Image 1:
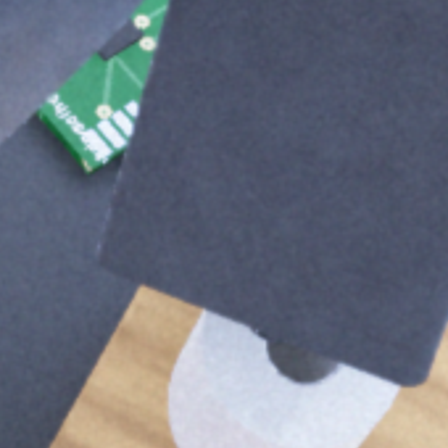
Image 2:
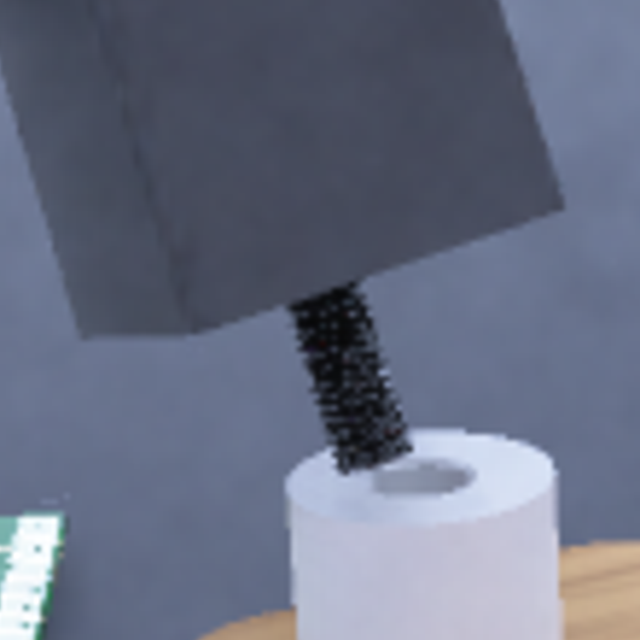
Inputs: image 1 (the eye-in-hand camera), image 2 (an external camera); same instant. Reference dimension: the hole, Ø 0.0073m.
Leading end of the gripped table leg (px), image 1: (275, 318)
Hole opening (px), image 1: (305, 341)
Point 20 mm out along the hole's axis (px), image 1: (369, 246)
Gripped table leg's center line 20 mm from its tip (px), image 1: (328, 157)
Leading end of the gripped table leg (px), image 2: (375, 462)
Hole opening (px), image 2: (420, 477)
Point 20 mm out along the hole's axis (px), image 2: (404, 204)
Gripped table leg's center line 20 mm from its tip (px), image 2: (290, 187)
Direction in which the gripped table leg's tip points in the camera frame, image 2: [0.28, 0.94, 0.20]
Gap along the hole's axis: 1.9 mm
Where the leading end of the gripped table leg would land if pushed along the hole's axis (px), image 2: (377, 487)
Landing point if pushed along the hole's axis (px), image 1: (270, 327)
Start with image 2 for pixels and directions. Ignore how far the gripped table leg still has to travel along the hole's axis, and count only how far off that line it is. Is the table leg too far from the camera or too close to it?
Too close to the camera, by 1.6 mm.
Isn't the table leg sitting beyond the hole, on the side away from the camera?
No
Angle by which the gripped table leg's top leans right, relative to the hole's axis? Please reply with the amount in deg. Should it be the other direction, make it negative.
-14
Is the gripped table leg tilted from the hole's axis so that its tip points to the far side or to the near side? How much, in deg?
12 deg to the near side
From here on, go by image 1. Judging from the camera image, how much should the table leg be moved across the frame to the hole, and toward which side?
3.4 mm toward the right
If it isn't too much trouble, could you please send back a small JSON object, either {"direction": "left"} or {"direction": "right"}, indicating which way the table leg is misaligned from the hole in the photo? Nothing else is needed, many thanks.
{"direction": "left"}
